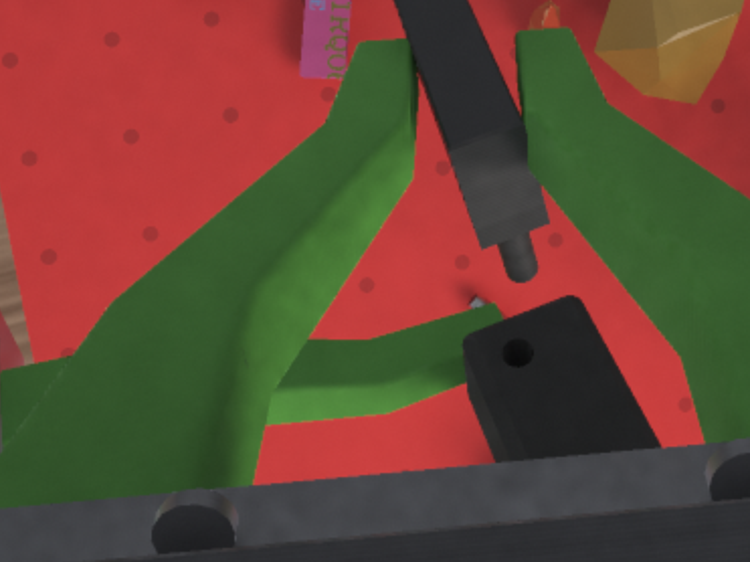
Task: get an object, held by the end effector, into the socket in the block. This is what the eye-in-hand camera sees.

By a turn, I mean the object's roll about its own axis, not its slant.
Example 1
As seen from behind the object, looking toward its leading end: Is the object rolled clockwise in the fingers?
no
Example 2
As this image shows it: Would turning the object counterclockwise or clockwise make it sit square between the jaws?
clockwise
